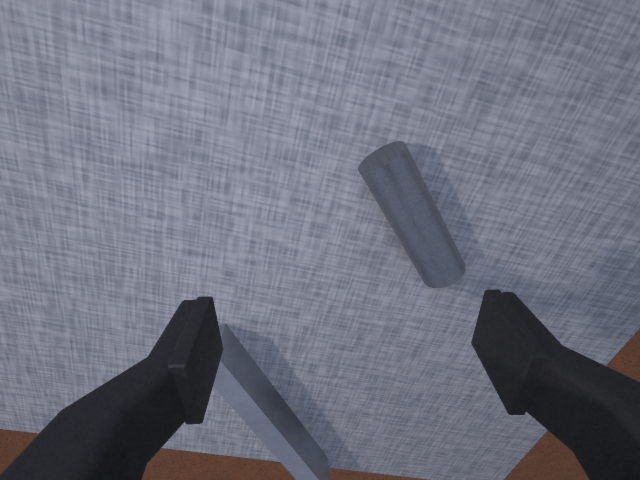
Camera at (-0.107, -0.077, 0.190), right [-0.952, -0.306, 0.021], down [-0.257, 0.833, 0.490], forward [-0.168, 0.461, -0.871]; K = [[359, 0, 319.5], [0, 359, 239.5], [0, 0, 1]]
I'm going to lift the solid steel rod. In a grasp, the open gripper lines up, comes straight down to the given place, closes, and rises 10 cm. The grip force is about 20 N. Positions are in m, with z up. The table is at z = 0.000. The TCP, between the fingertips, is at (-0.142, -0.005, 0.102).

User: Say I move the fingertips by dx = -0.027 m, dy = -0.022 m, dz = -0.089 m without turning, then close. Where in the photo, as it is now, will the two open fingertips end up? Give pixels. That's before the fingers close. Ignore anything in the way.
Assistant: (314, 186) and (474, 183)

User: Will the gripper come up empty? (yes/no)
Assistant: no

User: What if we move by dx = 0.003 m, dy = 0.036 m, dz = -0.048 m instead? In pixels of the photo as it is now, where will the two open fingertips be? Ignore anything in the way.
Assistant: (221, 307) and (394, 303)
